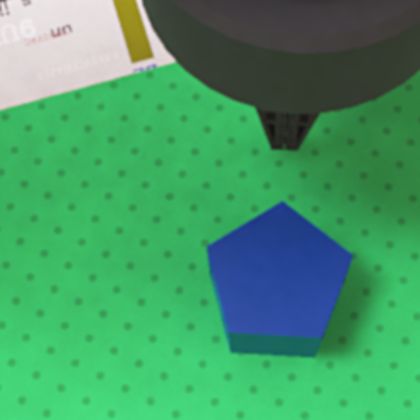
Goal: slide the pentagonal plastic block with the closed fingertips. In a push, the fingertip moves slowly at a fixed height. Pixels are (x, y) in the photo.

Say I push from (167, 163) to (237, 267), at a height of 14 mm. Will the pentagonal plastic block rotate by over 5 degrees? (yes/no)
yes
